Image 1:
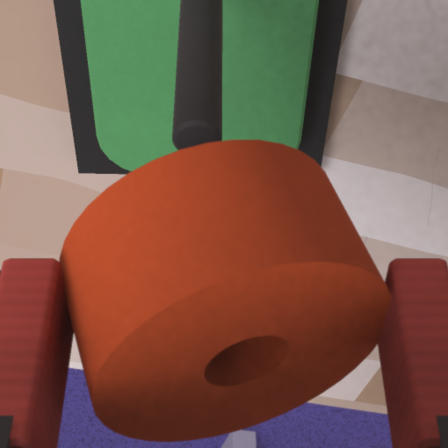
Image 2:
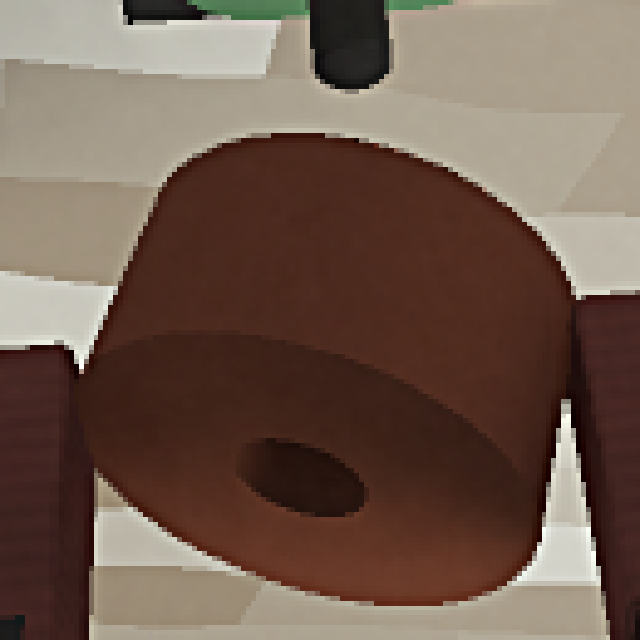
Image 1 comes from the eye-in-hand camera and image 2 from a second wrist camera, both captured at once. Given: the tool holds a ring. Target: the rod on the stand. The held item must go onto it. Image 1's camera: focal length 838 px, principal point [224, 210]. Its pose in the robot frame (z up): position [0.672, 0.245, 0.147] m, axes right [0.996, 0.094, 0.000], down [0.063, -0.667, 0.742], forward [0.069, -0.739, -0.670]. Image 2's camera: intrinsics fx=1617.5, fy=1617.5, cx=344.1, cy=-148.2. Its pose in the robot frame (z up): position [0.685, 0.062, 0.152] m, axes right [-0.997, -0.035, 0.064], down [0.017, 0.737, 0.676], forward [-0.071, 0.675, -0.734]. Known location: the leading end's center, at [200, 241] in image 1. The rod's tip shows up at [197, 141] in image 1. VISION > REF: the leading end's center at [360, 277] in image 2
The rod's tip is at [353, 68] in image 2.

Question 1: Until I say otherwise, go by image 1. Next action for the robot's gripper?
Swing the ring's back end 18.4° to the left and 2.3° toward the viewer, pivoting on its leading end. Move the ring 1.9 mm away from the viewer. Then slide it straight on.

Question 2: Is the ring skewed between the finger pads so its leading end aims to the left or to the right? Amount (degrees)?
left, 18.2°
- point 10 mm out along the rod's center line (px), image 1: [195, 195]
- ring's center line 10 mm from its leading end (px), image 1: [226, 309]
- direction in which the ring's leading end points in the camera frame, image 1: [-0.31, -0.74, 0.60]
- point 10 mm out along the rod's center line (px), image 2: [361, 165]
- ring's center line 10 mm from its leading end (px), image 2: [325, 392]
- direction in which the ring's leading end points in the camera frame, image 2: [0.25, -0.63, 0.73]
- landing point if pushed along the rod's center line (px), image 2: [344, 83]
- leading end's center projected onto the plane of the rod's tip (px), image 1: [203, 131]
